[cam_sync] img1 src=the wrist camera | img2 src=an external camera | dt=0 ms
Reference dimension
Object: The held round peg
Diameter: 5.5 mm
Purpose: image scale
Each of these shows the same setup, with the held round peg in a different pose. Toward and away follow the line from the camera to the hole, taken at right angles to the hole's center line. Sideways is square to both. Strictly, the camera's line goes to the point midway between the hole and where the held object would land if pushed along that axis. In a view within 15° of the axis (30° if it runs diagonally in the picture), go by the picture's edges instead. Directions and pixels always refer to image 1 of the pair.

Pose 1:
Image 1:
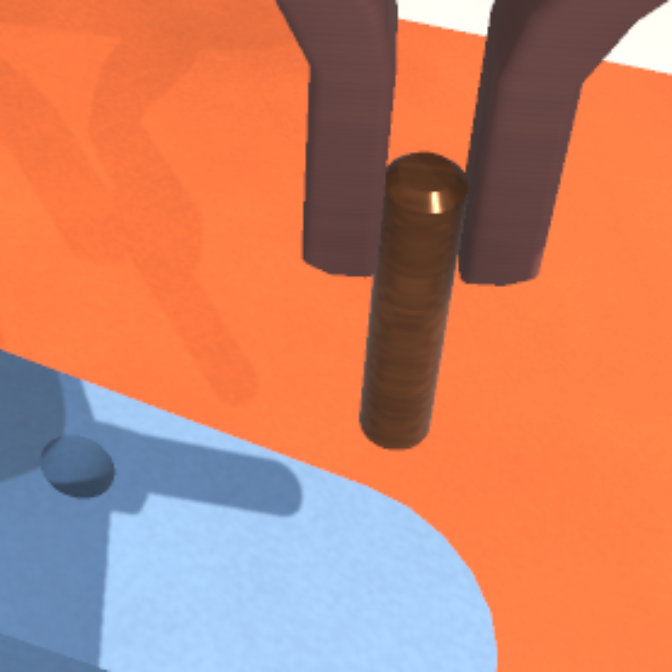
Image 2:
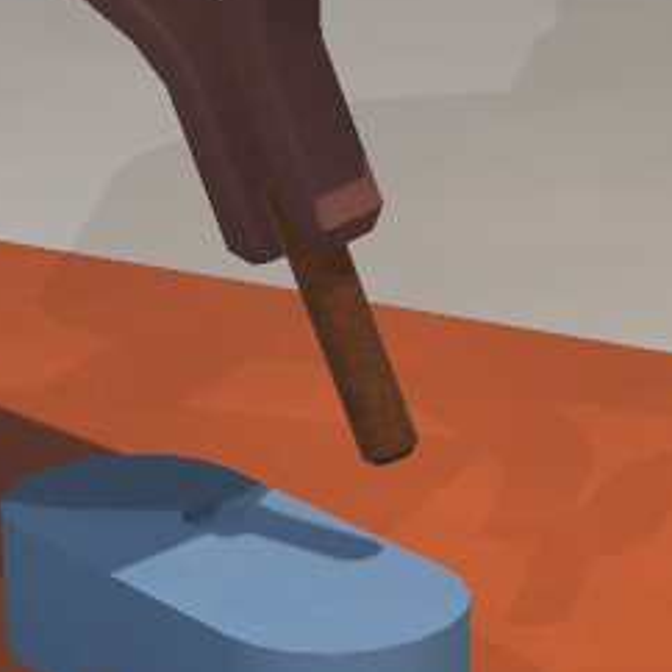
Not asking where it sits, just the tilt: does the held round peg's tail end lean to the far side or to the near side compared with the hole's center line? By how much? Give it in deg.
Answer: 14° to the near side

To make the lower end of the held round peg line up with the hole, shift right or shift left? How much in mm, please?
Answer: 20 mm left

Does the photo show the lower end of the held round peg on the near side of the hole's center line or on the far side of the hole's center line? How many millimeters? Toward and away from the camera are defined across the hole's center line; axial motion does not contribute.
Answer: 10 mm to the far side
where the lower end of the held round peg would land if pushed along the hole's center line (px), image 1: (339, 509)

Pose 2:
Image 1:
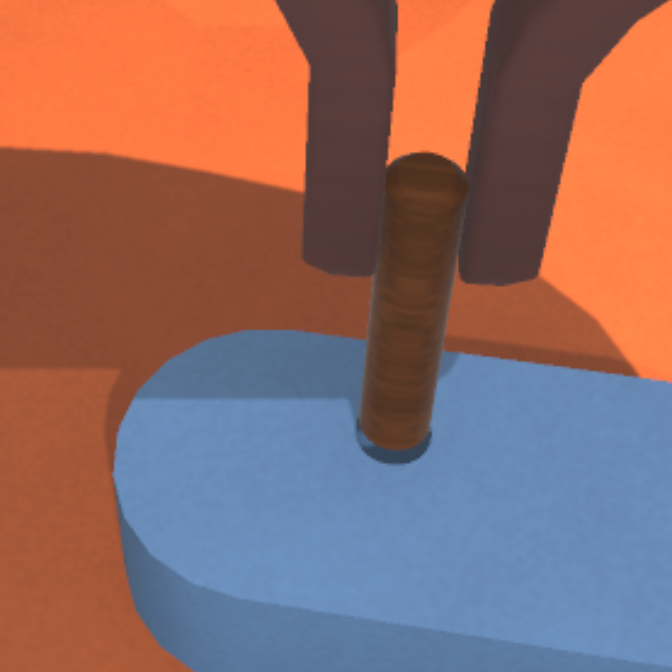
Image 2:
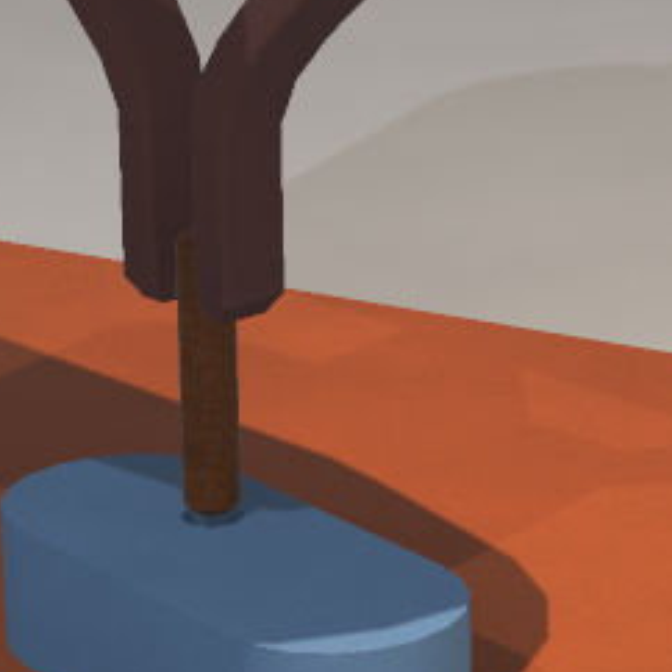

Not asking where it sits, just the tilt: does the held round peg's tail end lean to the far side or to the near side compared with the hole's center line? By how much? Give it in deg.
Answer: 0°

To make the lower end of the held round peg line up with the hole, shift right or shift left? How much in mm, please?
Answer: 0 mm

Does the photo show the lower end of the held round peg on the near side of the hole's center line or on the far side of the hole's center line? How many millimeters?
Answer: 0 mm
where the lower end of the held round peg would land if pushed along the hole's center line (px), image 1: (393, 432)
